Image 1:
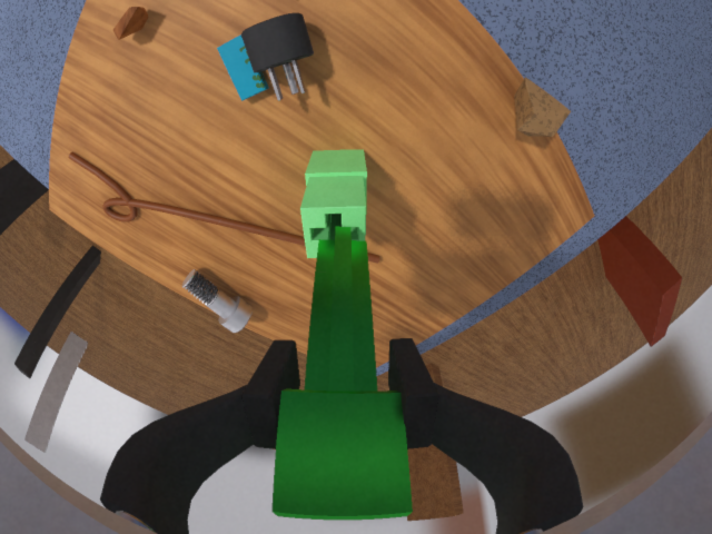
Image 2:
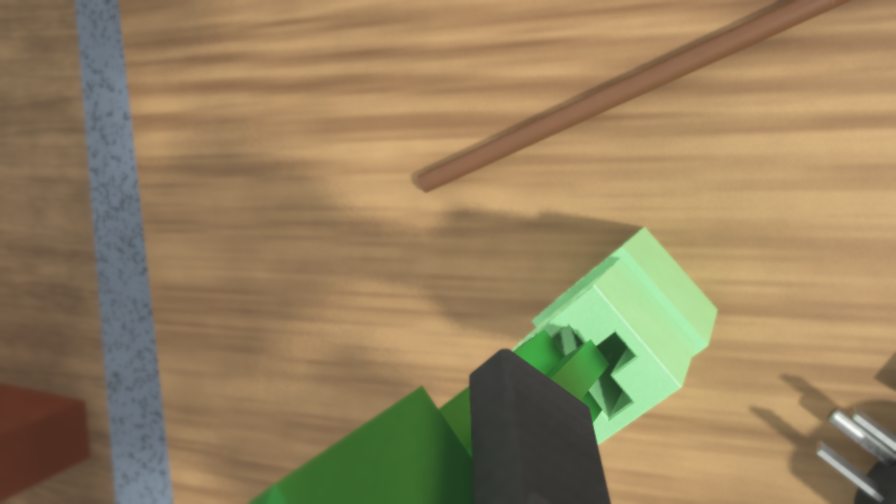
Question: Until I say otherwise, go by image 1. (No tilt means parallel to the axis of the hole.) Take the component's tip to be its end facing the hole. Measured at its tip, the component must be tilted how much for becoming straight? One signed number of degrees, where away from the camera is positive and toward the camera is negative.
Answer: +2°
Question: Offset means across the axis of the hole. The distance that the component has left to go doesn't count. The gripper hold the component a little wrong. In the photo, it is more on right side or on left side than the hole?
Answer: Right side
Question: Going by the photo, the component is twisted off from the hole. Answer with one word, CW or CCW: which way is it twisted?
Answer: CW
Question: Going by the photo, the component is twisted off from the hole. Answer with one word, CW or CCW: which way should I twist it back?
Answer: CCW
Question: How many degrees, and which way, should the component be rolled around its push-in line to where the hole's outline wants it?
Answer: 4° counterclockwise.
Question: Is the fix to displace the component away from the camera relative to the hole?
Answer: No
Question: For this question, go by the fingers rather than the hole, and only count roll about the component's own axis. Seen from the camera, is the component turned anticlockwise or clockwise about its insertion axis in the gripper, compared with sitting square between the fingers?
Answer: Clockwise
